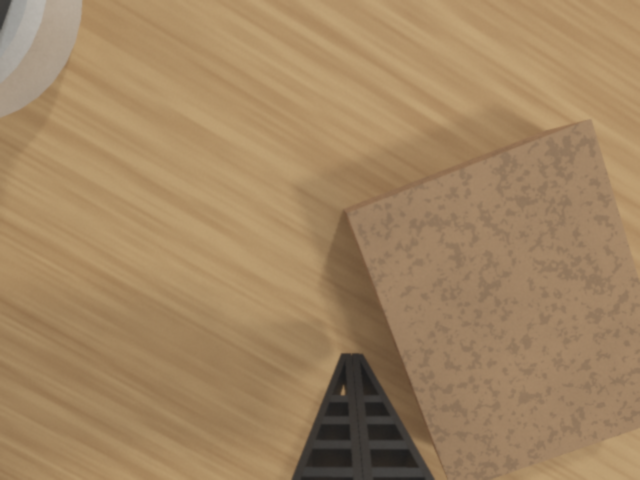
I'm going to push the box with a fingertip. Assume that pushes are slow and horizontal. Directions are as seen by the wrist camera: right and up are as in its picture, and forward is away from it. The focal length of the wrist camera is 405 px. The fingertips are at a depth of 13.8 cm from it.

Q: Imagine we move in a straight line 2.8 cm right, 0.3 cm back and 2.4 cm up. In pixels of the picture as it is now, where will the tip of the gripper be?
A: [436, 297]

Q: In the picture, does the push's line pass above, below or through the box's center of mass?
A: Above it

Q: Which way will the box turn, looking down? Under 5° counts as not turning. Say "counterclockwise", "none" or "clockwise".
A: clockwise
